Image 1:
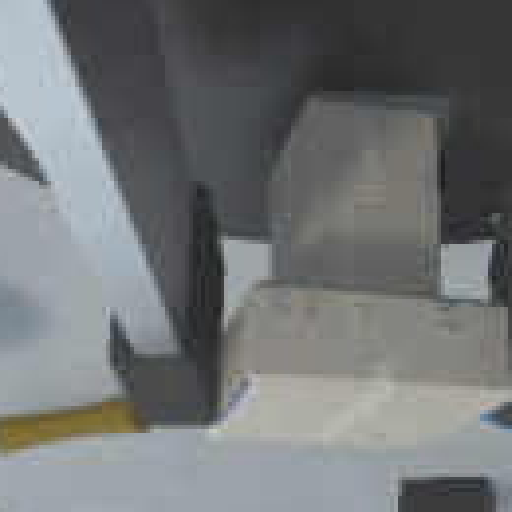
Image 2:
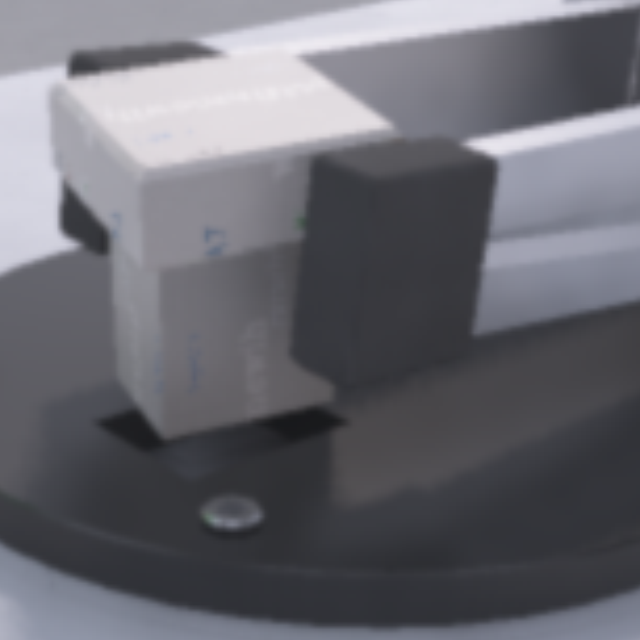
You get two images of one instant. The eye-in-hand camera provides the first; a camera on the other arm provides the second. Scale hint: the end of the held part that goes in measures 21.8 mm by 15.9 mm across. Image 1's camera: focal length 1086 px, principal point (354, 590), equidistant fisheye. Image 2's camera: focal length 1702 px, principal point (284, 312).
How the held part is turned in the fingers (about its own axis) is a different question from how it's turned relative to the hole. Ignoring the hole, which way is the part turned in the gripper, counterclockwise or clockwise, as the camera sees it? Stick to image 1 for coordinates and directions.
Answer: It's turned clockwise in the gripper.
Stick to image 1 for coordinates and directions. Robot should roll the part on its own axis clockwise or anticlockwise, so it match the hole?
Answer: anticlockwise
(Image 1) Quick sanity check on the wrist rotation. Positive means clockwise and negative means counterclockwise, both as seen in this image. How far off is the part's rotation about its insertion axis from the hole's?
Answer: 16°
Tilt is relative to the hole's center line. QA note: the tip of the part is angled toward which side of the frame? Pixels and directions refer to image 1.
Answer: Left
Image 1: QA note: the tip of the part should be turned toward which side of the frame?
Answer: Right
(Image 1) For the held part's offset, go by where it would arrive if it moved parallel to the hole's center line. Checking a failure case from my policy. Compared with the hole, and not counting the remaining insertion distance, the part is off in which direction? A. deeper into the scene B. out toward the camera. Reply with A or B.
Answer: B
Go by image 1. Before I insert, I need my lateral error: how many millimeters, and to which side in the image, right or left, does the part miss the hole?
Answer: 3.9 mm, left
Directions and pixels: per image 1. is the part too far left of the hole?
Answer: yes
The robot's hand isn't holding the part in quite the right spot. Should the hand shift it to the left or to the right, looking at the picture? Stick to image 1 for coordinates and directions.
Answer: It should shift it to the right.
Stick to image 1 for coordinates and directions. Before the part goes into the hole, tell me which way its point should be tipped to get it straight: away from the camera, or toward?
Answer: Away
